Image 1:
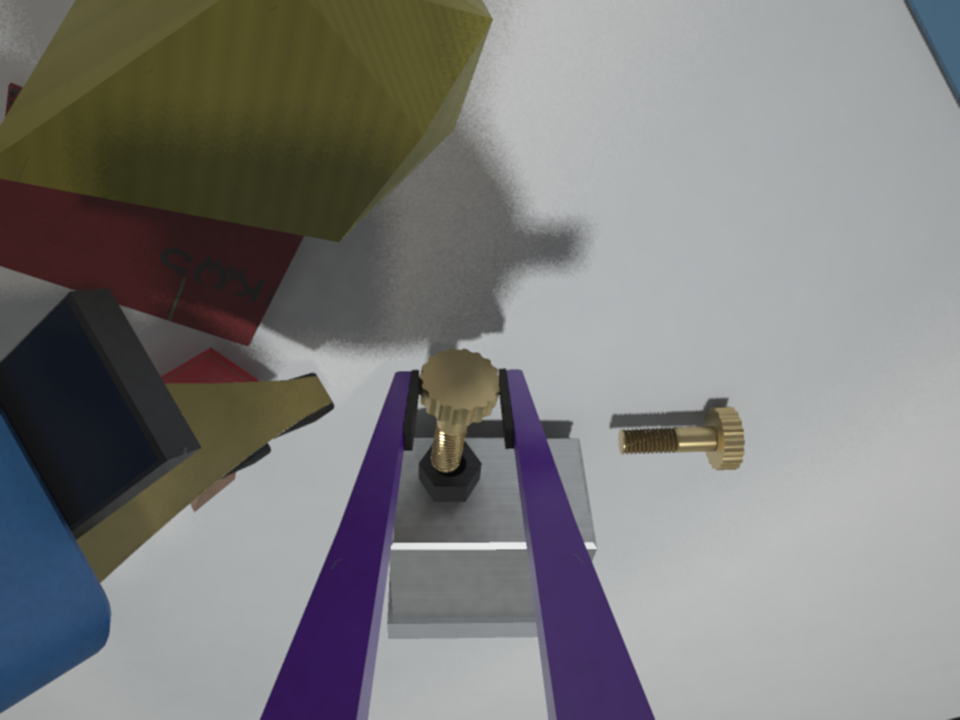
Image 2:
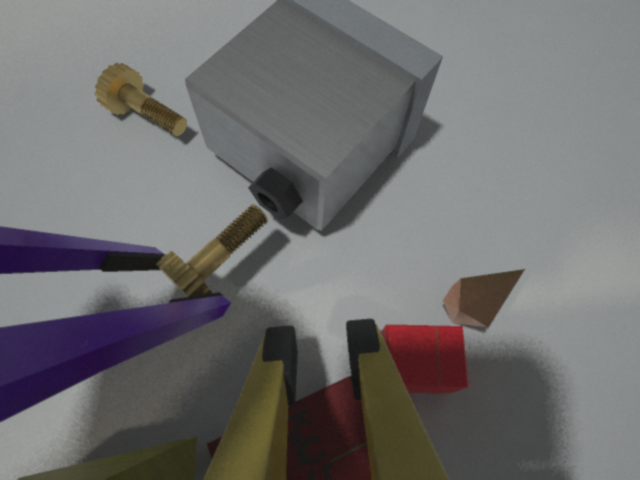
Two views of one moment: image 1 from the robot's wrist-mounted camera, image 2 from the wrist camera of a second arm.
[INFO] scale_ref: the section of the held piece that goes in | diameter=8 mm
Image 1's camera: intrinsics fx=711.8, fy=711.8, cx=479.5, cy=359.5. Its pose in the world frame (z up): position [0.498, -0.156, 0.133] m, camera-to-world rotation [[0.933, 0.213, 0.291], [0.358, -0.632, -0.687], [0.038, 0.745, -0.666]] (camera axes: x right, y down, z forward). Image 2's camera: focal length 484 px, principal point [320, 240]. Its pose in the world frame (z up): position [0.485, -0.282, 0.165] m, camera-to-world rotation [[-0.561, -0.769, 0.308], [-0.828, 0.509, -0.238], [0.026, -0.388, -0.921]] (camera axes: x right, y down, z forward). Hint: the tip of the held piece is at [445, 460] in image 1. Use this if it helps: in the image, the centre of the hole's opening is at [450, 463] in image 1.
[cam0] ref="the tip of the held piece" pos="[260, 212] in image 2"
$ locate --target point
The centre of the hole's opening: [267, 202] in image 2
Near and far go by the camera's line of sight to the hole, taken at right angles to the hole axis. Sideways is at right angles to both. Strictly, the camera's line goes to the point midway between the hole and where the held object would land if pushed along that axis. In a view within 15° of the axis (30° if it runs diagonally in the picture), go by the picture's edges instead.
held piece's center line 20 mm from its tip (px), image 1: [453, 414]
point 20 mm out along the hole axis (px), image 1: [453, 419]
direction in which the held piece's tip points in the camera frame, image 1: [-0.14, 0.67, 0.73]
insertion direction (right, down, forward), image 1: [-0.07, 0.67, 0.74]
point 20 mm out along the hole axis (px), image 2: [225, 246]
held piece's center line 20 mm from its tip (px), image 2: [213, 255]
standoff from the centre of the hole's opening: 5 mm
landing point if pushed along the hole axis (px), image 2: [270, 201]
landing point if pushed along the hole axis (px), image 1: [444, 470]
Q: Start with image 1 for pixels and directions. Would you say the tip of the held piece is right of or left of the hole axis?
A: left
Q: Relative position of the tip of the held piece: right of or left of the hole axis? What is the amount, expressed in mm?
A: 1 mm left
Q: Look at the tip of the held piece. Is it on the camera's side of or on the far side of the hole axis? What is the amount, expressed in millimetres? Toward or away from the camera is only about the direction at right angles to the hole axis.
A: 2 mm to the camera's side
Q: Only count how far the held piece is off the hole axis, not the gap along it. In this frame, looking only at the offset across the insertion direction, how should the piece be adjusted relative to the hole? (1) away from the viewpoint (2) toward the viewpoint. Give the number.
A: 1
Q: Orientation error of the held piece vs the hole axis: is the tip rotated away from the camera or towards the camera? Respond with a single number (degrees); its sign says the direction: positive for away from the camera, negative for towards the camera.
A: -1
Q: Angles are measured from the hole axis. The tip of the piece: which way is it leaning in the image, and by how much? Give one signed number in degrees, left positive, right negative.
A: 4°
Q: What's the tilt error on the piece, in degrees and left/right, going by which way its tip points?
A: 4° left
